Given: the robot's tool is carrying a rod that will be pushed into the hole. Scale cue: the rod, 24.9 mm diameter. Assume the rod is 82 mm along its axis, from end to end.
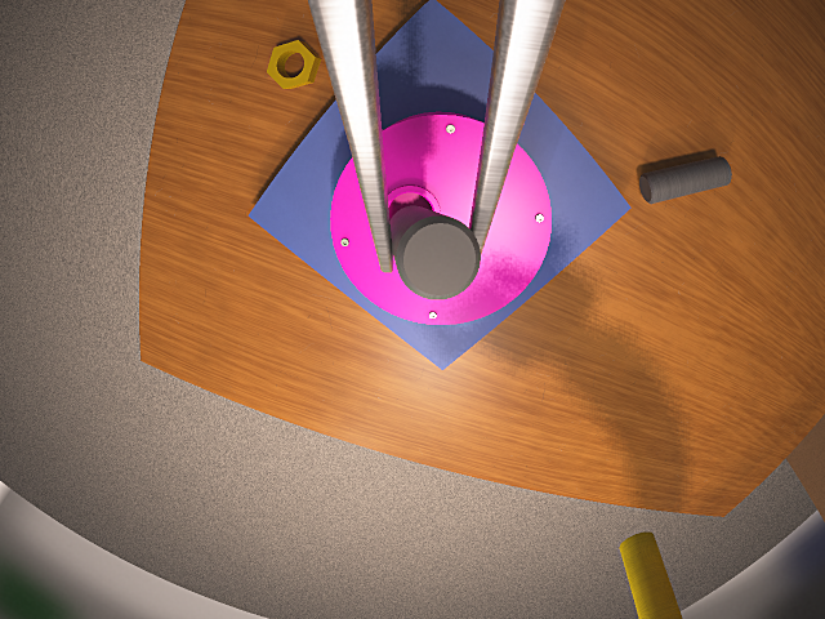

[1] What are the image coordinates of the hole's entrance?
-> (410, 215)
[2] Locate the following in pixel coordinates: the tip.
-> (413, 231)
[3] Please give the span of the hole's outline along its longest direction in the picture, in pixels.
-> 46 px
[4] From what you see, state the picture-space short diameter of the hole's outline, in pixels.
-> 43 px
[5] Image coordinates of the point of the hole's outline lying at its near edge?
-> (414, 193)
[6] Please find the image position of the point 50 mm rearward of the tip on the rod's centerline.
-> (426, 244)
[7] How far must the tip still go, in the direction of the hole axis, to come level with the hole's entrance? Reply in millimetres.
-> Can't tell exactly at this size: probably 33 to 58 mm. A closer look would help.
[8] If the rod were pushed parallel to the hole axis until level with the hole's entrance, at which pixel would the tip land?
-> (416, 209)
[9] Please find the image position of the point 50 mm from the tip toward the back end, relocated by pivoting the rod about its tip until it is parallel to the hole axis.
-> (406, 274)
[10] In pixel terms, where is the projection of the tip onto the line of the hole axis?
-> (406, 237)
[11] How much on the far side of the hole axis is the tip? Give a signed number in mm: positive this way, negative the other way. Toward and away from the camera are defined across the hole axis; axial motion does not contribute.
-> -3.8
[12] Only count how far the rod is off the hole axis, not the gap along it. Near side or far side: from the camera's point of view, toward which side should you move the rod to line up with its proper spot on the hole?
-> Far side
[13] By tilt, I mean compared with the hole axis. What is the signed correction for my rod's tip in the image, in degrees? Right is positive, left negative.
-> 6°
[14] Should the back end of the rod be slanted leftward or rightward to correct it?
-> It should be slanted leftward.
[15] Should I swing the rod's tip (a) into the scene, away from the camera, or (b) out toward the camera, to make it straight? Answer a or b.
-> b
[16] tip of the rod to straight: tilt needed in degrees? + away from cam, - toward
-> -14°
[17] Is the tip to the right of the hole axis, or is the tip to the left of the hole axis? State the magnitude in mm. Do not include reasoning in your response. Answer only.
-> Right, 2.8 mm
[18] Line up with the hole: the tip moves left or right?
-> Left
